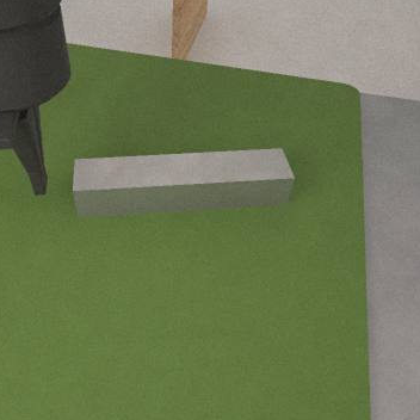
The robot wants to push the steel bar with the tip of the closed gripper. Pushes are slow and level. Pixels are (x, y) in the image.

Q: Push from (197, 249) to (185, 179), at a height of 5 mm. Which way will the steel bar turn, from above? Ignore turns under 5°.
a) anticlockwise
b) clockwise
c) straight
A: a
